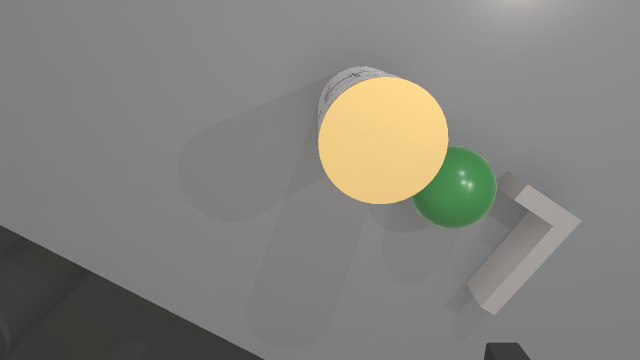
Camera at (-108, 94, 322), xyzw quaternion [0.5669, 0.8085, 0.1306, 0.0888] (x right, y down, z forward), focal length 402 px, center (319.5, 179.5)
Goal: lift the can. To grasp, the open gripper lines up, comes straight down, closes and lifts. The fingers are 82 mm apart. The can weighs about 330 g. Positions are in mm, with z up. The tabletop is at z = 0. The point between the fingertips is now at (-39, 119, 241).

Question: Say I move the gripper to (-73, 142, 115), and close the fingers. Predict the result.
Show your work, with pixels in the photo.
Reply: Open fingertips: (302, 144) and (458, 145)
Their height above the table: 115 mm
Way in: clear.
The fingers overlap it by 7 mm from their tips.
Width at the pads: 65 mm
Once gripped, the pads press on it head-on.
Weight: about 330 g
Center of mass: (368, 122), 3 mm horizontally from the middle of where it's gripped
The pads can hold that.
Answer: It's held firmly, and lifts cleanly.
